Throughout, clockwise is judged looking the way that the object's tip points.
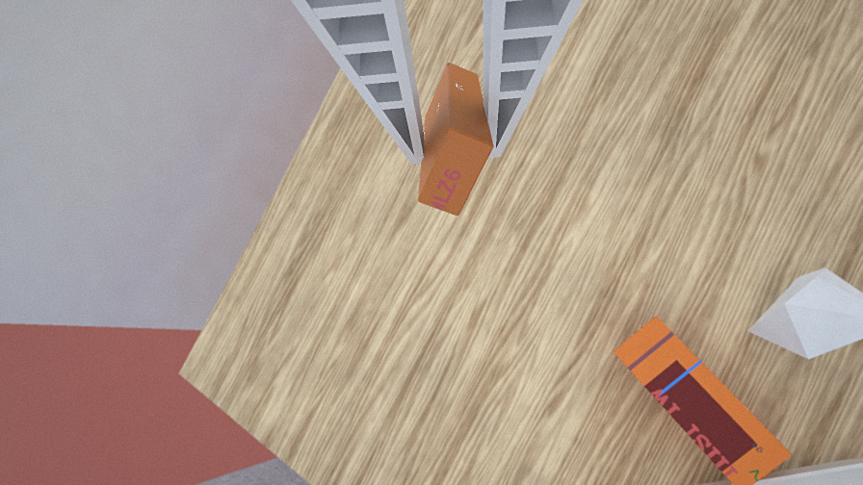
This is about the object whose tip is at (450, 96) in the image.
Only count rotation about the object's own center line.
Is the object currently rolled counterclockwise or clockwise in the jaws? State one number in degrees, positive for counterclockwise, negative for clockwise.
-27
